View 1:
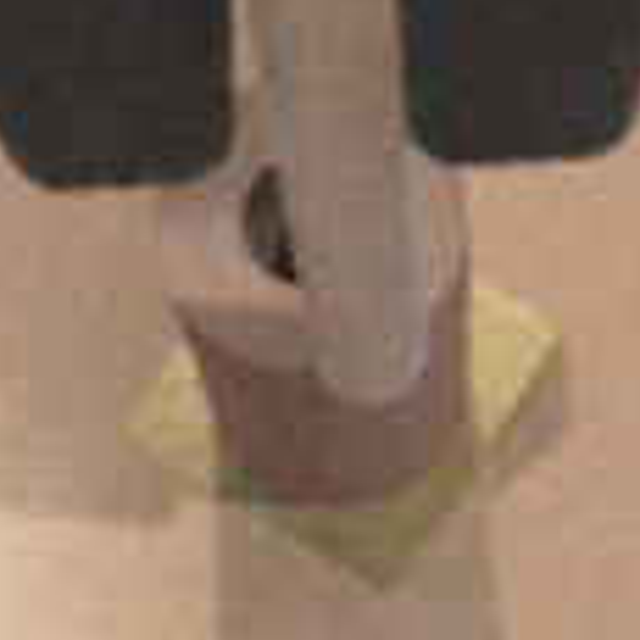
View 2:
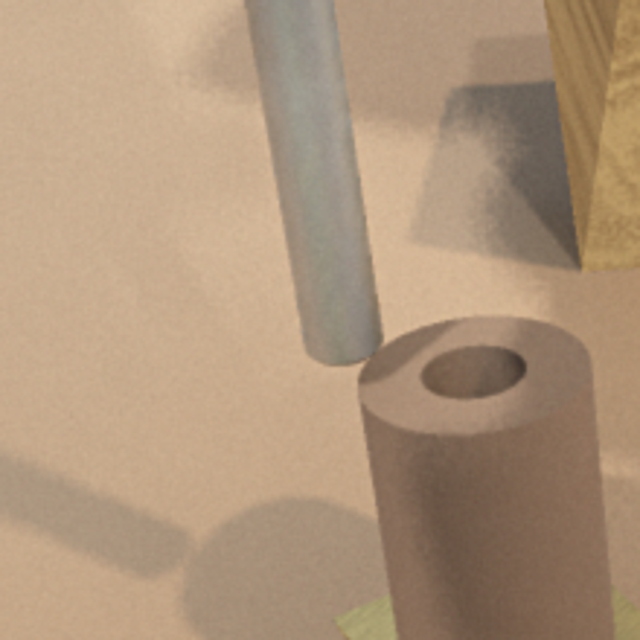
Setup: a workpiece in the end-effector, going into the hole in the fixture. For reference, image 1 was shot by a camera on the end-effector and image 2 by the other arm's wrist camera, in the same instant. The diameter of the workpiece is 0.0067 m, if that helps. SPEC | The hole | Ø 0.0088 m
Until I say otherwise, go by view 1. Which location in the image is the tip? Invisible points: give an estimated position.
(371, 355)
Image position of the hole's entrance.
(311, 218)
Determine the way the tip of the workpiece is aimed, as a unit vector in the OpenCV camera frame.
[0.08, 0.13, 0.99]
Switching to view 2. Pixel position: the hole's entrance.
(473, 371)
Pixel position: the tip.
(345, 351)
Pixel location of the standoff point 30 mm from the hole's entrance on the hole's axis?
(430, 25)
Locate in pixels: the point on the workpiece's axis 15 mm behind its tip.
(319, 187)
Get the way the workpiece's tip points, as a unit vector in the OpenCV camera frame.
[0.15, 0.88, 0.44]
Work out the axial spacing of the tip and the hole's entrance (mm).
2.3
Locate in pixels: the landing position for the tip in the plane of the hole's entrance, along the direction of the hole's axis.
(349, 375)
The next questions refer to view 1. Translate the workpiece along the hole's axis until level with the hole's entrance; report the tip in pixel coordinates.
(373, 369)
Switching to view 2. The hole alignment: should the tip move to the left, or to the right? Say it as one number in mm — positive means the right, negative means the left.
10.2
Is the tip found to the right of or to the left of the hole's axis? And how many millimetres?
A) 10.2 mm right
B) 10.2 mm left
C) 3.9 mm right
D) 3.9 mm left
B
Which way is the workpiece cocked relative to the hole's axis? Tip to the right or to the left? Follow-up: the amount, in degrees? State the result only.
0 degrees
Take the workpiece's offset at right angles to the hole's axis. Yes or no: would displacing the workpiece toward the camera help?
Yes
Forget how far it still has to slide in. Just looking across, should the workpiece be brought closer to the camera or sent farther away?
closer
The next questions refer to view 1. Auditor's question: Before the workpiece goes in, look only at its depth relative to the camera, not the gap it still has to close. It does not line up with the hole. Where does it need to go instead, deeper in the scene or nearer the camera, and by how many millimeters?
Deeper in the scene, 10.2 mm
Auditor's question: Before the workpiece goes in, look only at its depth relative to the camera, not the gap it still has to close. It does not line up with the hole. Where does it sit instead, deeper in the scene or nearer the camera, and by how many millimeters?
Nearer the camera, 10.2 mm
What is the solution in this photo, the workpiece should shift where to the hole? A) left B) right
A
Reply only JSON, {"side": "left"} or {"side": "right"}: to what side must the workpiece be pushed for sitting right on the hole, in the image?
{"side": "left"}
